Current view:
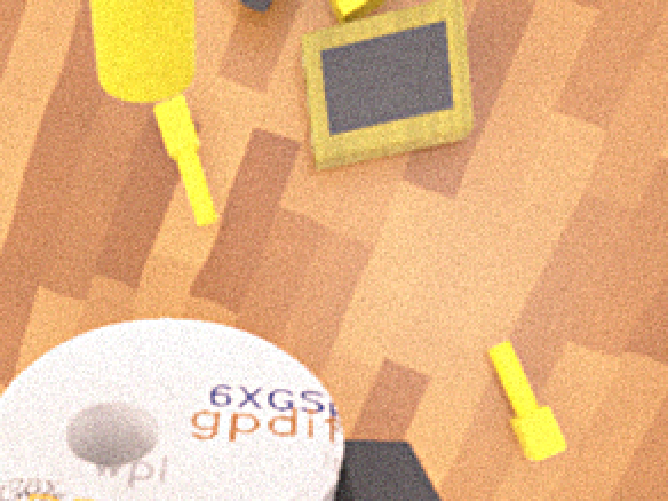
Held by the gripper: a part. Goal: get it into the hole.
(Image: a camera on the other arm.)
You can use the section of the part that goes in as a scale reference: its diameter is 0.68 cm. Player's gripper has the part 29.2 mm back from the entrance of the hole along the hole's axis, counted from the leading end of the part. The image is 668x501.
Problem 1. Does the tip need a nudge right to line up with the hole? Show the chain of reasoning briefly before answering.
Tip at (146, 73), hole at (112, 432)
Gap along the axis ≈ 29.2 mm
Pushed straight in, it lands at (155, 400)
Its miss has a component of 43.9 px right
Scale that way ≈ 10.34 px/mm
Offset = 43.9 / 10.34 = 4.2 mm
Final answer: No

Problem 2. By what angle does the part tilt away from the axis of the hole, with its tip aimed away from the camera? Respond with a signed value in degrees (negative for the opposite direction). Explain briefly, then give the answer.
If it were straight, the part would be seen about 71° from end-on
It's seen about 60° from end-on
Its back end leans 71 - 60 = 11° closer to the camera, so its tip points farther from the camera
Final answer: 11

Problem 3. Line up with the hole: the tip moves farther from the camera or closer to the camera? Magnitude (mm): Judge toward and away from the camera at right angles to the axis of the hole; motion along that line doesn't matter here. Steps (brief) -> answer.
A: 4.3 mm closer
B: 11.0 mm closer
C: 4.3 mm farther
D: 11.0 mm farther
Tip at (146, 73), hole at (112, 432)
Gap along the axis ≈ 29.2 mm
Pushed straight in, it lands at (155, 400)
Its miss has a component of 29.6 px farther from the camera
Scale that way ≈ 6.83 px/mm
Offset = 29.6 / 6.83 = 4.3 mm
Final answer: A
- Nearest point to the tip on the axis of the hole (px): (85, 100)
